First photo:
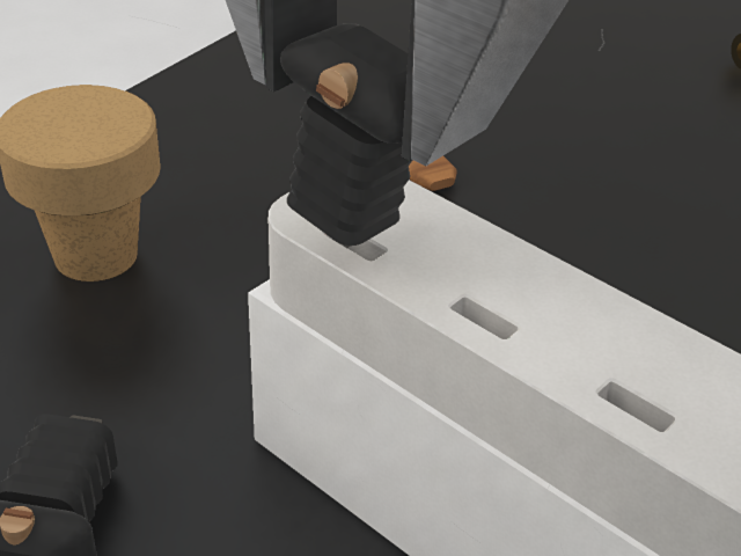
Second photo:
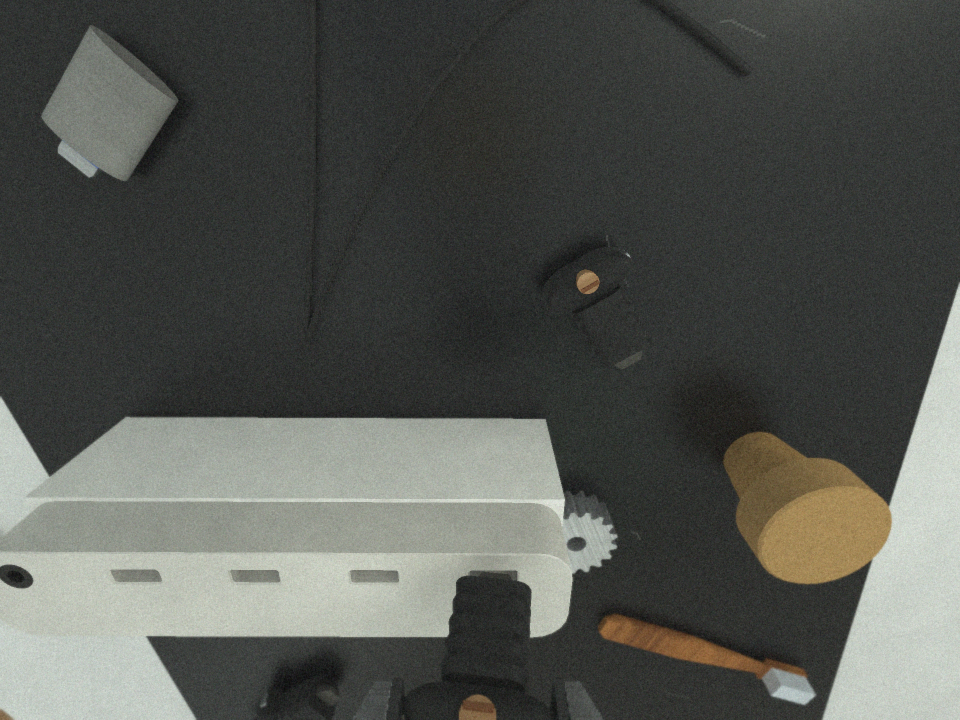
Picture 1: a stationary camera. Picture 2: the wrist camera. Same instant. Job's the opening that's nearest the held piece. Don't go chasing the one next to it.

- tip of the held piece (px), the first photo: (337, 236)
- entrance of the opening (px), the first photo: (354, 241)
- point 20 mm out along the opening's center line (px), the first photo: (357, 158)
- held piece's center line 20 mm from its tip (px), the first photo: (354, 155)
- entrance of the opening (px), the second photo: (493, 578)
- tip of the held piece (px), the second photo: (495, 575)
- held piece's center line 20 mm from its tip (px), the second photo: (487, 650)
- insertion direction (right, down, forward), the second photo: [0.00, -0.42, 0.91]
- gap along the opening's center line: 3.4 mm
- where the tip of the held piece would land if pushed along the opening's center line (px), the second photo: (495, 565)
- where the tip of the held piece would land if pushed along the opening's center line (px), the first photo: (337, 250)
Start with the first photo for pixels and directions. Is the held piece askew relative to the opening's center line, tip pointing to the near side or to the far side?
far side
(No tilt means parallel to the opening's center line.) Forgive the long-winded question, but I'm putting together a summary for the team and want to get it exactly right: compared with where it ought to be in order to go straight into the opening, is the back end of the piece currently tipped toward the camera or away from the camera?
Toward
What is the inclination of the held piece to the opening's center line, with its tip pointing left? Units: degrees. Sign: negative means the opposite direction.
+7.9
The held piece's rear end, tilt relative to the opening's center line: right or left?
right
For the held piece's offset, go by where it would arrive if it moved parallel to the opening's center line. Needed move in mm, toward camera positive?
-3.2 mm
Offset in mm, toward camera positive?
3.2 mm
